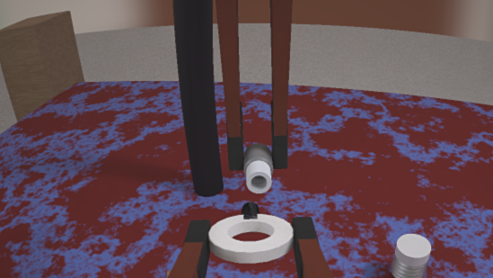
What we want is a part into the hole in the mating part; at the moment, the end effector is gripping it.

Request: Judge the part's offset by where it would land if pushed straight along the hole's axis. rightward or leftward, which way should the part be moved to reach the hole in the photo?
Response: rightward
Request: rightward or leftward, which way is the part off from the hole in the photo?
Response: leftward
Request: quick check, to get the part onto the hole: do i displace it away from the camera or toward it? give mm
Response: away from the camera, 2.1 mm
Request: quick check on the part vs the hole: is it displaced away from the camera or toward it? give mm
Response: toward the camera, 2.1 mm
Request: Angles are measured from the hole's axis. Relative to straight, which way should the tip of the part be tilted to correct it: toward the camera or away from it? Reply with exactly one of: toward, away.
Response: toward
